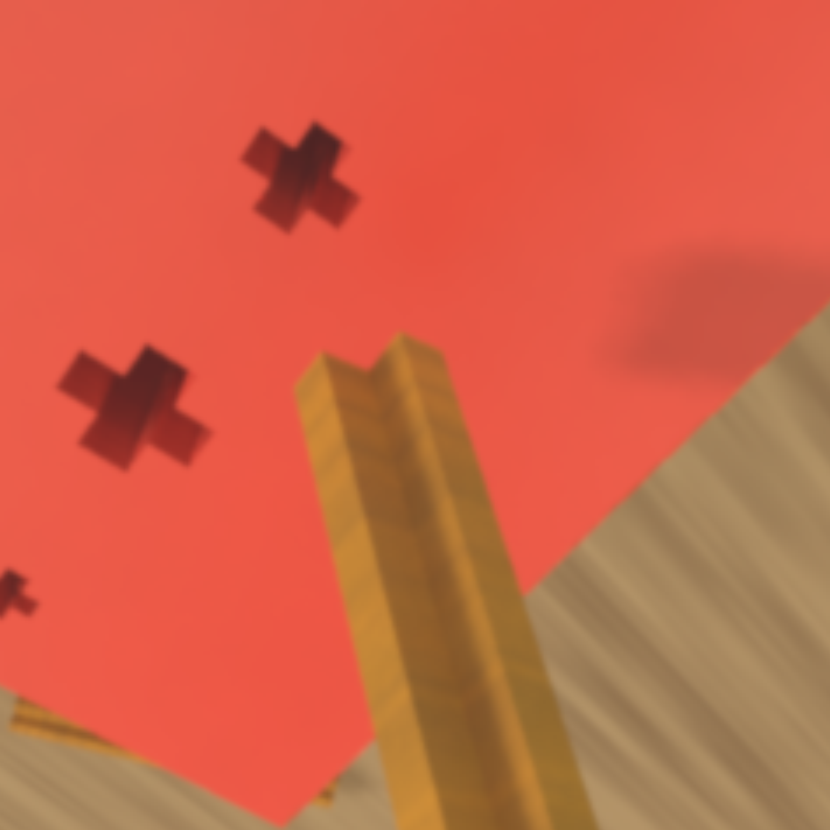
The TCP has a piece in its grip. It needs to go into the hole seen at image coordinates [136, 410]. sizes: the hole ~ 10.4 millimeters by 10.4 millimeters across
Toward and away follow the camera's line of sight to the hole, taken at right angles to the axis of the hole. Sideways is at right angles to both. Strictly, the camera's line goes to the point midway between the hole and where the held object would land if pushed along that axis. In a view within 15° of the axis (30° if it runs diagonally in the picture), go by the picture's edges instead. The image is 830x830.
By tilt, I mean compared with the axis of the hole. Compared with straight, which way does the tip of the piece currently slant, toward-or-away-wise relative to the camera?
Toward the camera

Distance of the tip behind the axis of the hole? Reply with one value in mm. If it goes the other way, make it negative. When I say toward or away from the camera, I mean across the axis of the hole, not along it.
-15

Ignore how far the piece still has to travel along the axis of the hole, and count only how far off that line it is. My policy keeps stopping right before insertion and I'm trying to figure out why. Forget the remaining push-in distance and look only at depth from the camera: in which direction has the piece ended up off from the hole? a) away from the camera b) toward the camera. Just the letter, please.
b

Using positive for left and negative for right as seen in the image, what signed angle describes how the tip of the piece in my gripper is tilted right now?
19°

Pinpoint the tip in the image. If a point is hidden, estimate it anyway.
(375, 397)

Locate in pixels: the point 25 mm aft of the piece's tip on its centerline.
(469, 734)

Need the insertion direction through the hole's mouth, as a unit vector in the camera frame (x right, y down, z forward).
[0.04, -0.68, 0.73]

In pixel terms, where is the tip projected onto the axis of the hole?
(95, 508)

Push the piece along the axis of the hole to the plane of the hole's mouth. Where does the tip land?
(394, 302)

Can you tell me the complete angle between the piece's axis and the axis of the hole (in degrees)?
19°
